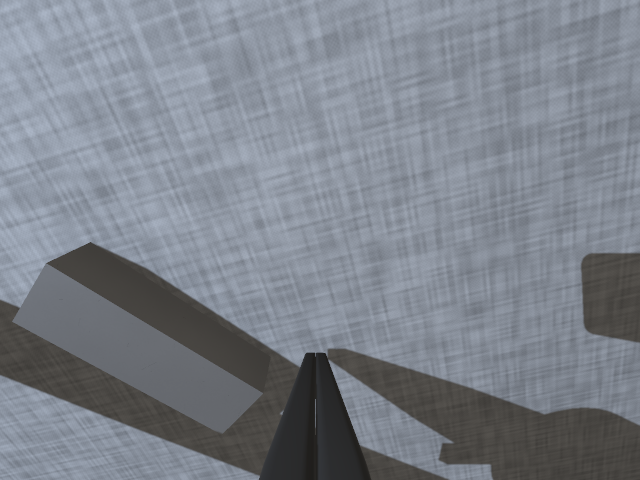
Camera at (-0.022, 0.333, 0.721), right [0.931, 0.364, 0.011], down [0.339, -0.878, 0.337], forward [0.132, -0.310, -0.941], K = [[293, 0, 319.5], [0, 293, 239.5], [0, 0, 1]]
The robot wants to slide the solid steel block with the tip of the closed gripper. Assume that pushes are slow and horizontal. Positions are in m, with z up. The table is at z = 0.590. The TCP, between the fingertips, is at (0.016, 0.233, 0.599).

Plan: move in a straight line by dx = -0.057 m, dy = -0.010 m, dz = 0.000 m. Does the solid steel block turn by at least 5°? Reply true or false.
true

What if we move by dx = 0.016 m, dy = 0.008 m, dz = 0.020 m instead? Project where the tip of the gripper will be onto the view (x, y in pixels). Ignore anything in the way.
(355, 385)

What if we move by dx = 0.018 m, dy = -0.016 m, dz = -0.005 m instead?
(335, 381)

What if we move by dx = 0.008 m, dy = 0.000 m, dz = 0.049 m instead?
(335, 458)

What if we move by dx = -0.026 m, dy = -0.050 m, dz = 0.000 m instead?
(239, 411)

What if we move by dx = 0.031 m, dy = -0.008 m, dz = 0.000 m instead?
(364, 384)

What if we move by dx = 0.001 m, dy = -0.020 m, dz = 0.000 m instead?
(304, 385)
